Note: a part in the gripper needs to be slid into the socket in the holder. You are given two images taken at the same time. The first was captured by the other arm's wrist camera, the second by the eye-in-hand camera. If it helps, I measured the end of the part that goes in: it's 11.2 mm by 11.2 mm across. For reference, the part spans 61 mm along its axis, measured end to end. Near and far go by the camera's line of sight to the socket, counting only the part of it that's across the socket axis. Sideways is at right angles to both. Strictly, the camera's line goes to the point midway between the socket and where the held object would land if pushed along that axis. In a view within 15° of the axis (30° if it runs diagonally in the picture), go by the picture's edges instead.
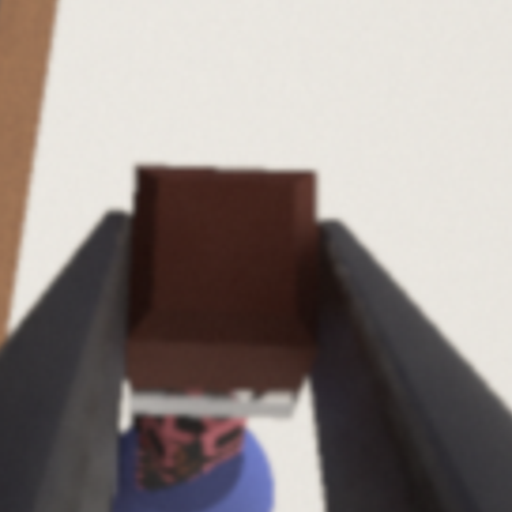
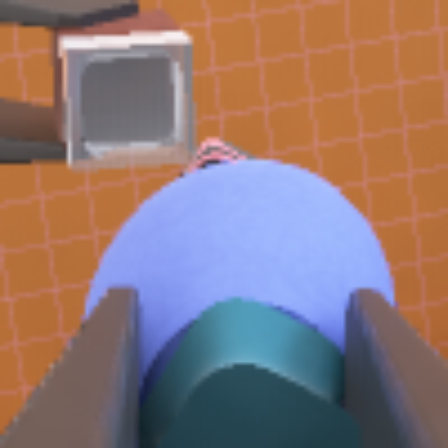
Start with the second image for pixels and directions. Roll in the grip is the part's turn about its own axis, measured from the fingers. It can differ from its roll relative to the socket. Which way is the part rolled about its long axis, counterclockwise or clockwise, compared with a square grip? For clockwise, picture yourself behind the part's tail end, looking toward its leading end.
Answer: clockwise
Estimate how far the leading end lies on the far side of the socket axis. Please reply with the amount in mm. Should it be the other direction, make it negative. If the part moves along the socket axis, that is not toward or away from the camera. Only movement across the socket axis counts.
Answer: +3
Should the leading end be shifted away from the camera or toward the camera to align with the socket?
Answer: toward
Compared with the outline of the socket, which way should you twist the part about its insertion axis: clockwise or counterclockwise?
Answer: Twist it counterclockwise.
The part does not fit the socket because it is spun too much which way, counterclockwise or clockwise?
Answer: clockwise
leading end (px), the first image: [189, 398]
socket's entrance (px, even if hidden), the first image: [211, 336]
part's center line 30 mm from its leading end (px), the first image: [181, 491]
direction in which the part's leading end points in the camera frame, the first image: [-0.01, -0.55, -0.83]
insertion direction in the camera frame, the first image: [-0.02, -0.41, -0.91]
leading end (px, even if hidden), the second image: [229, 203]
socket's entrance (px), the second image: [131, 106]
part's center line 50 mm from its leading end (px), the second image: [241, 410]
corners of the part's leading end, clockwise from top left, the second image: [210, 139], [296, 185], [247, 266], [162, 221]
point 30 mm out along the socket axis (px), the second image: [170, 173]
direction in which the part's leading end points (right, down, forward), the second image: [0.04, -0.28, 0.96]
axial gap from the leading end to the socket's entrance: 39 mm
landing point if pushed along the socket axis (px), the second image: [169, 112]
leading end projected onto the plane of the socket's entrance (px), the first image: [201, 291]
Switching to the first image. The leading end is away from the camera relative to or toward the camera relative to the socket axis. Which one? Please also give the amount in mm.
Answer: away, 4 mm
